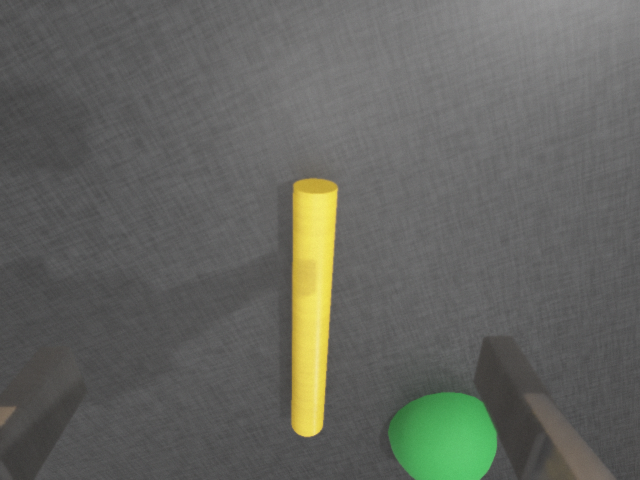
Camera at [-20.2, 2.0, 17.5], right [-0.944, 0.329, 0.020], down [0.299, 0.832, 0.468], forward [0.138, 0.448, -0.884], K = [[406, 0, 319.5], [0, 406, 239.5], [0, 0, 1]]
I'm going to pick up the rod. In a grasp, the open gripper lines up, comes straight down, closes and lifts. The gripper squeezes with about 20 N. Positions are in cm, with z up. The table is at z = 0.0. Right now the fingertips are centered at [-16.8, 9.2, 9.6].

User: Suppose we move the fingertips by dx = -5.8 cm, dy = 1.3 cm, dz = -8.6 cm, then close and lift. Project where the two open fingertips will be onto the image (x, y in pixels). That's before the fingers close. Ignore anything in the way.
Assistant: [309, 210] and [542, 205]

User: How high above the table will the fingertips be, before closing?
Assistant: 1.0 cm

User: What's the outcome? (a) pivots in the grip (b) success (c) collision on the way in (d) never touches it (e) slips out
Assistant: c

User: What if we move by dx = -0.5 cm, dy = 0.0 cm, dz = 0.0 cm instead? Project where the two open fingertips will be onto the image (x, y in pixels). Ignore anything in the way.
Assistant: [97, 364] and [496, 354]

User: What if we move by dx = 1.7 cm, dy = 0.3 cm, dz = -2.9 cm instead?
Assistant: [83, 323] and [395, 316]

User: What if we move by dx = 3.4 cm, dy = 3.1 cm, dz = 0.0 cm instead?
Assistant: [43, 467] and [382, 457]

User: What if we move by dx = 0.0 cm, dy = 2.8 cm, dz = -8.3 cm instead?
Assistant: [204, 278] and [423, 273]

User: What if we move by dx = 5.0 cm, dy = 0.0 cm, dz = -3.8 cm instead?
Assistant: [14, 325] and [302, 318]

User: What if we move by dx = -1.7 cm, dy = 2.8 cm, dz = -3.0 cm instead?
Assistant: [212, 348] and [507, 341]

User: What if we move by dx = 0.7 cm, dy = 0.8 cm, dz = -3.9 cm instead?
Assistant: [129, 308] and [421, 301]
